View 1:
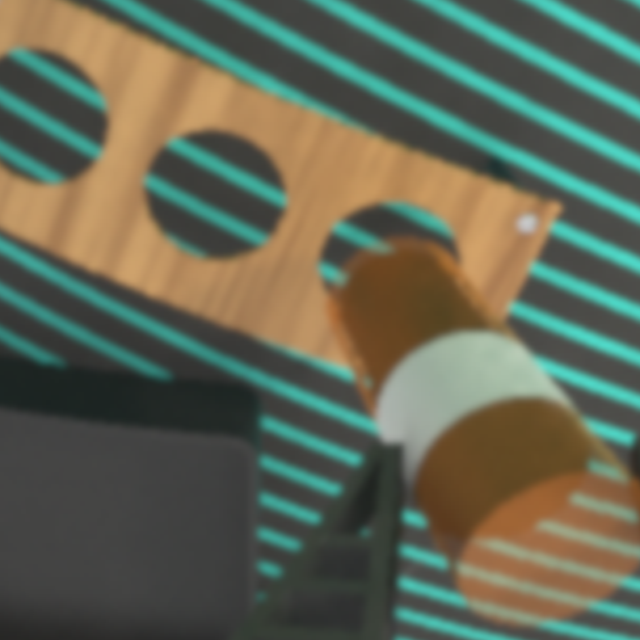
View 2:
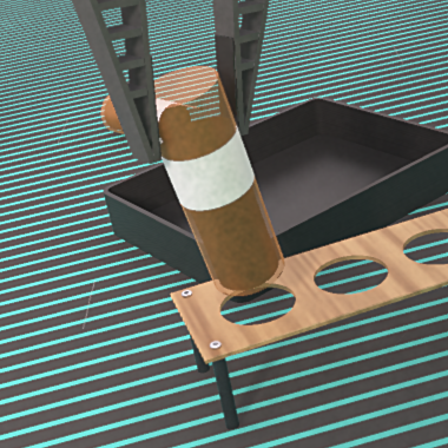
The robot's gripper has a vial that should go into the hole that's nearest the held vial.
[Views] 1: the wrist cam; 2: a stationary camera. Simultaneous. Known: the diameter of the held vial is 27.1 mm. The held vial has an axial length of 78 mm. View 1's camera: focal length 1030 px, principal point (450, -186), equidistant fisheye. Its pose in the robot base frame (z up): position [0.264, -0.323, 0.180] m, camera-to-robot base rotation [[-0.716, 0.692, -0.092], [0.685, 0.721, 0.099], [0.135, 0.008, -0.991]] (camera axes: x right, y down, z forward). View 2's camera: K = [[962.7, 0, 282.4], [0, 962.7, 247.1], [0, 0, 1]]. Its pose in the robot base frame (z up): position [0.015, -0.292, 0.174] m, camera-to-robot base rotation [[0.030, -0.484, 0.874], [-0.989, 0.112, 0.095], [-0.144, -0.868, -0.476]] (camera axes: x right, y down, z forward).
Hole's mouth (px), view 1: (389, 265)
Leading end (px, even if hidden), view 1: (395, 298)
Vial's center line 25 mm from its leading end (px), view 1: (434, 361)
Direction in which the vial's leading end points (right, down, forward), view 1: [-0.31, -0.02, 0.95]
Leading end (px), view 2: (250, 273)
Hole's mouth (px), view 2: (257, 303)
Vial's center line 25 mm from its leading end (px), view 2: (229, 219)
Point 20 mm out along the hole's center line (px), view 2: (249, 257)
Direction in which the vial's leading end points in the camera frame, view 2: [0.28, 0.78, 0.56]
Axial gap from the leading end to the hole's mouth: 12.5 mm
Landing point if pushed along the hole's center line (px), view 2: (255, 302)
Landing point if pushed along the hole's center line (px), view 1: (389, 270)
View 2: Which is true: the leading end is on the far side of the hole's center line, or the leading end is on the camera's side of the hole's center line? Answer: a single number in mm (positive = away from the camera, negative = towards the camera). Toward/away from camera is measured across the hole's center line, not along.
1.0
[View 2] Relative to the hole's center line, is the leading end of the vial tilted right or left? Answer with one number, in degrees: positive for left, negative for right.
-8.6
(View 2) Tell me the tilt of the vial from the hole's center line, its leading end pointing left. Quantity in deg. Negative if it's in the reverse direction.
-8.6
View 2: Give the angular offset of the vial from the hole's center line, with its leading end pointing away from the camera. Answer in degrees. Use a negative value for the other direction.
5.9
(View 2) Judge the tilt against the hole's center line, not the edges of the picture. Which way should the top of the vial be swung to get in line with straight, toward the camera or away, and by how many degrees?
Away from the camera, 5.9°
